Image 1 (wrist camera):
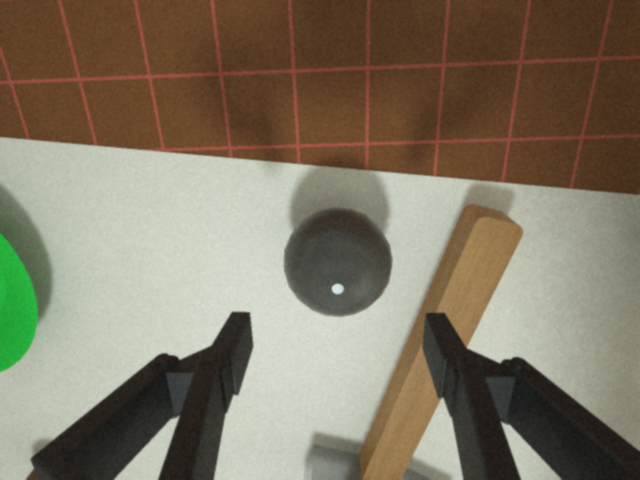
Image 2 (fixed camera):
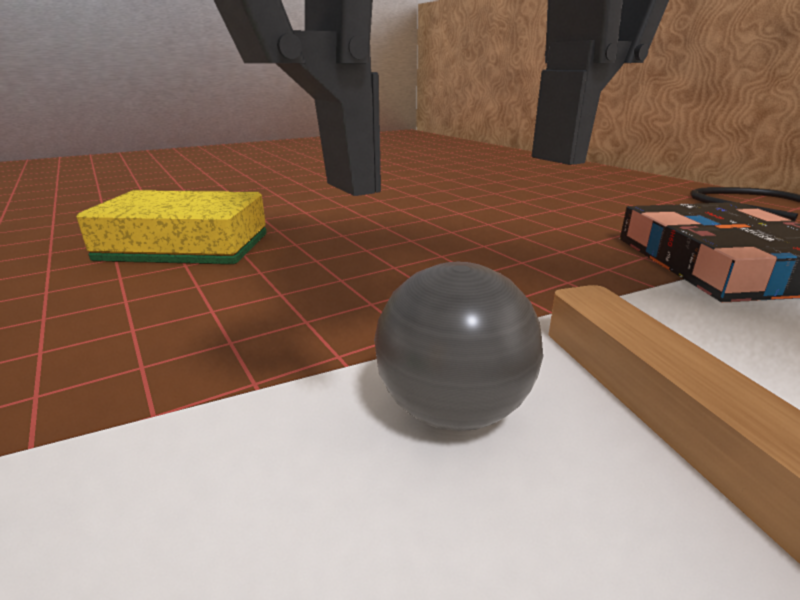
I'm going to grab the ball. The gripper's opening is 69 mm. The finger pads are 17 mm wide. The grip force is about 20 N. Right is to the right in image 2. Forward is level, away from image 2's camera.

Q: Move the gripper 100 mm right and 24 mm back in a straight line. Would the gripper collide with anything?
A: No
